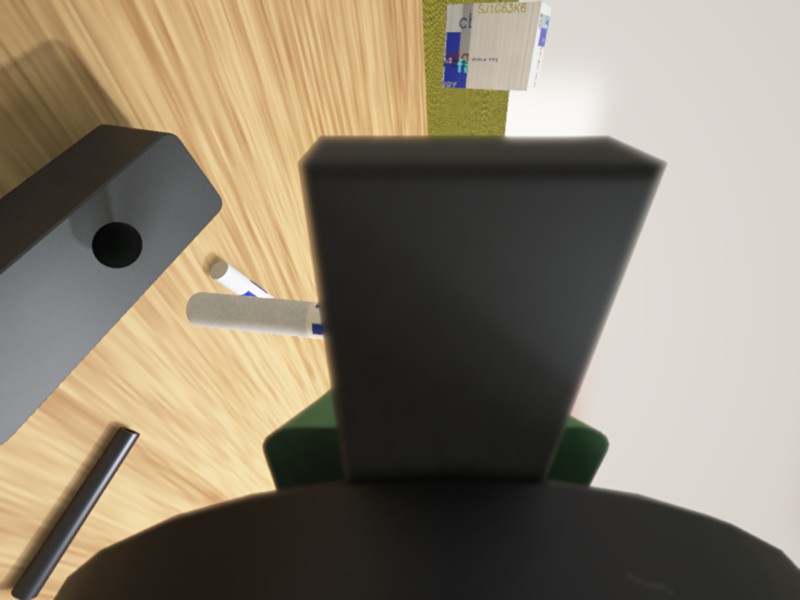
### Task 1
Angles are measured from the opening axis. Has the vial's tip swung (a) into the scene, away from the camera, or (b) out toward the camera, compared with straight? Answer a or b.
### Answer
b

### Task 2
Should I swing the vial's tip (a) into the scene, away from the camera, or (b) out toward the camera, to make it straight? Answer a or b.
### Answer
a

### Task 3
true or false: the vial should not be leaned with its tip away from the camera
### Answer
false

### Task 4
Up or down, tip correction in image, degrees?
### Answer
Up 13°

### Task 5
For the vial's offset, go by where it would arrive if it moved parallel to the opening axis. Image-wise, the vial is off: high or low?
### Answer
Low

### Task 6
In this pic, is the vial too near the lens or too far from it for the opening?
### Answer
Too far

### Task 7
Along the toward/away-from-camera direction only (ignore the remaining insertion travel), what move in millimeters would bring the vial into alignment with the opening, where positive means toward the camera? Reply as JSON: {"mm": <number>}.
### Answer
{"mm": 10.3}
